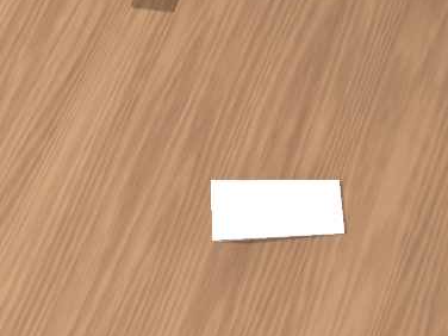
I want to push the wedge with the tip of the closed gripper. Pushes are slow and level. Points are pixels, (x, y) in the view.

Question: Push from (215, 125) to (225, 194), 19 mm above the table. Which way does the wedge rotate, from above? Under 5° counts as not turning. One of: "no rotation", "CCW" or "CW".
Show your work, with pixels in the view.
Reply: In the view, it goes mostly down.
The center of mass is at (262, 210).
The push's line passes left of the center of mass.
Pushing down, left of the center of mass, turns it counterclockwise.
Answer: CCW
